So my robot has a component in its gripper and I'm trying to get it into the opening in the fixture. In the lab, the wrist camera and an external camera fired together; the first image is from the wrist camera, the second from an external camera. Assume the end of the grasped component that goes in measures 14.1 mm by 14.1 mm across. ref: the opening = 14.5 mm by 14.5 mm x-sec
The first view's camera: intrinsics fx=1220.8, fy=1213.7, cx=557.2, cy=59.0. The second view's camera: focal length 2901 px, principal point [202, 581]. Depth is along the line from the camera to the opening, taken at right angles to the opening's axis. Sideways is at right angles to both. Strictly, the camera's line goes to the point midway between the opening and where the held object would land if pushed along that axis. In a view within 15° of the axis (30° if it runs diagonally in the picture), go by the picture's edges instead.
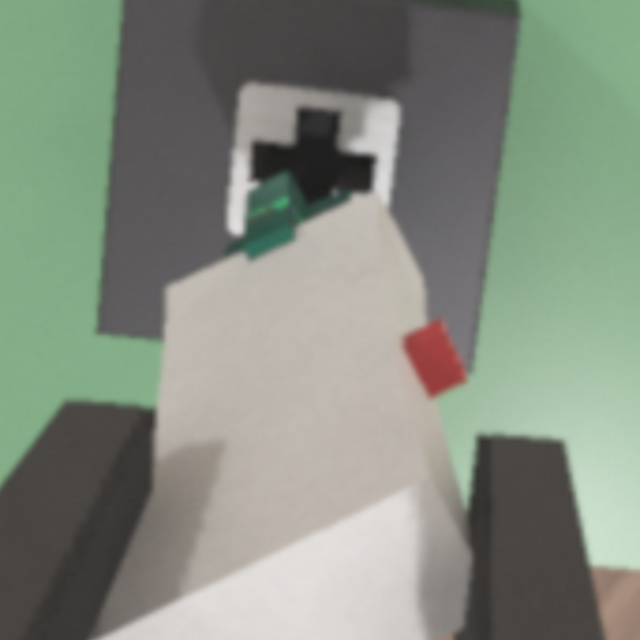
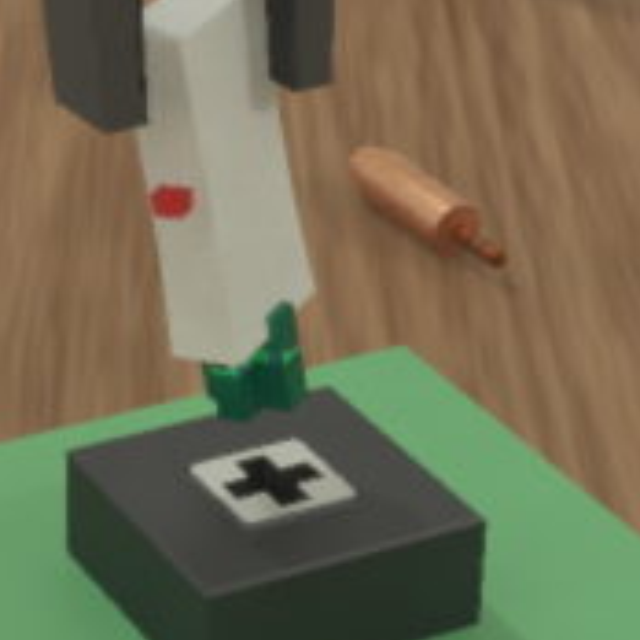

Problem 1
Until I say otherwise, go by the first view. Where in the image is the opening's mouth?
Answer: [312, 168]
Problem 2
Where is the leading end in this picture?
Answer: [297, 233]
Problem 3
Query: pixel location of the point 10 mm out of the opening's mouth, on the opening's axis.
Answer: [299, 192]
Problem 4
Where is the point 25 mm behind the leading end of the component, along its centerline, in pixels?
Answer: [298, 345]
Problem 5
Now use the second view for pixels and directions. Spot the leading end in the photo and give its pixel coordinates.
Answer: [258, 398]
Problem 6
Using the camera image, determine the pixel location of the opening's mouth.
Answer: [272, 480]
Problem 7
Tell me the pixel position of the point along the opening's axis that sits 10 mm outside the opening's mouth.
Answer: [274, 419]
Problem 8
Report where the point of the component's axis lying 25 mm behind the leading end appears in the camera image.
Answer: [230, 243]
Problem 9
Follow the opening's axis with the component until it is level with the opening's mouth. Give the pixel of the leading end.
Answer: [256, 468]
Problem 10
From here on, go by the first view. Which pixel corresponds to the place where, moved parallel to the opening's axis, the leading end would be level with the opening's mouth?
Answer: [313, 201]
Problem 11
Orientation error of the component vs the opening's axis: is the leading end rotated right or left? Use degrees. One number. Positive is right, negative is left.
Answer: -10
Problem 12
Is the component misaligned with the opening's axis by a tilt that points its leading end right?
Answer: no
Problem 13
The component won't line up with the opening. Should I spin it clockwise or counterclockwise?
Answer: Spin it 31° clockwise.
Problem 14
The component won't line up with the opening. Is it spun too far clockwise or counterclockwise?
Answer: It's spun 31° too far counterclockwise.
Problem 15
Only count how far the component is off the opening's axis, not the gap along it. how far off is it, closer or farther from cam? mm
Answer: farther, 3.7 mm
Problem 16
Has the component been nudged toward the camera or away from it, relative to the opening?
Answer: Away from it
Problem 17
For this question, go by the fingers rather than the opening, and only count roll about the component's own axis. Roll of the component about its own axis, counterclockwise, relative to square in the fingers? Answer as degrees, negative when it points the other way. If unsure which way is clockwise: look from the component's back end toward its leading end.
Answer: 30
